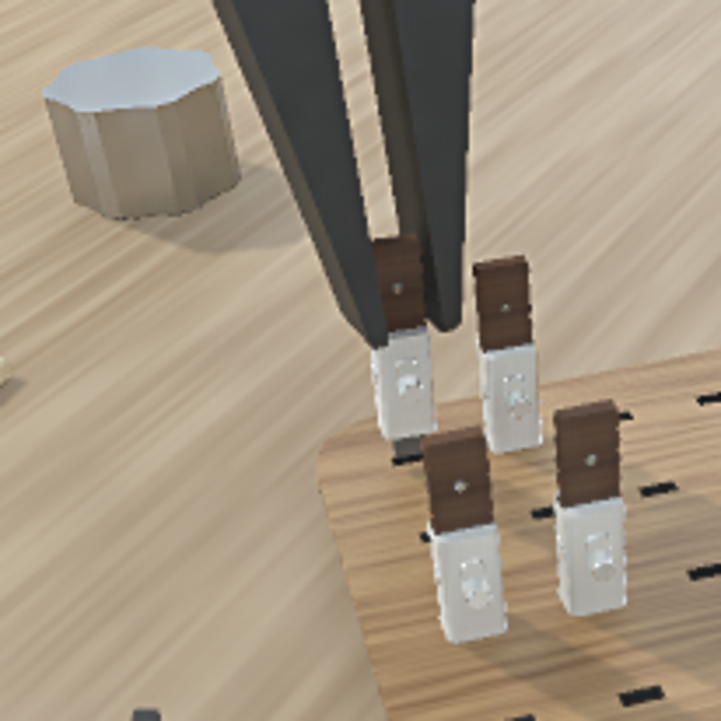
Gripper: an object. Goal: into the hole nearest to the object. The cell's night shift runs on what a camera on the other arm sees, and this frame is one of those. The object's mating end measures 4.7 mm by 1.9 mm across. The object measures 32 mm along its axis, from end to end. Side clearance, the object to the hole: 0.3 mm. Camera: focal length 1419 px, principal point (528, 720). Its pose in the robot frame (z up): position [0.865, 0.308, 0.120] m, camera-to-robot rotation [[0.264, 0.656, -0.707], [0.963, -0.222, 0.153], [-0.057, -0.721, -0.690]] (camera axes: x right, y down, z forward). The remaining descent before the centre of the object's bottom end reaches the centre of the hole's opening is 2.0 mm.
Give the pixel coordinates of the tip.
(409, 452)

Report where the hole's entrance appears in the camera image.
(409, 458)

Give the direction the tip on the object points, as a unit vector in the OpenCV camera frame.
[0.02, 0.71, 0.70]

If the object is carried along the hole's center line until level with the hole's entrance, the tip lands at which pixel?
(411, 463)

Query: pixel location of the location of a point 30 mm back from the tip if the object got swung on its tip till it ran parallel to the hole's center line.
(383, 257)

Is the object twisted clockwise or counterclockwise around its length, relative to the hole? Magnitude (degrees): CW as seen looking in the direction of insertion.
Hard to tell from this view: somewhere between 23° clockwise and 23° counterclockwise. A closer look or another angle would help.

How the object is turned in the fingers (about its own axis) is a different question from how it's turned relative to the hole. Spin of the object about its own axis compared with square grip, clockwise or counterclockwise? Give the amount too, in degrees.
Unclear from this view: probably between 10° clockwise and 36° counterclockwise. A closer look or another angle would help.

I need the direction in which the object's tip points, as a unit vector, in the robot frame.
[-0.03, -0.03, -1.00]

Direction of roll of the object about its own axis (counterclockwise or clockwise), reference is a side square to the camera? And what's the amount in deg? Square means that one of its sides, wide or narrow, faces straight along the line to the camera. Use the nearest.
Unclear from this view: probably between 21° clockwise and 25° counterclockwise. I'd look again from closer, or from another side.

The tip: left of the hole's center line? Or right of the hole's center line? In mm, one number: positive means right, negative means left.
0.1

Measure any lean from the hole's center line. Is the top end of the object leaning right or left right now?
Right

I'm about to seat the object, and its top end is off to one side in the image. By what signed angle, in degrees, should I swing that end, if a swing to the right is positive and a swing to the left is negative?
-2°

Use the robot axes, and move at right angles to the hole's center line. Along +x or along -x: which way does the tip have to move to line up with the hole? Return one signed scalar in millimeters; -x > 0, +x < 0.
1.3

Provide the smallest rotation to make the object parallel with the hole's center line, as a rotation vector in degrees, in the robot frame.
[2, -1, 0]

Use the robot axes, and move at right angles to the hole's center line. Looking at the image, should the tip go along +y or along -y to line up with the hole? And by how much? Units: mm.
+y, 0.1 mm

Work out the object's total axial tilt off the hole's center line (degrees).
2°
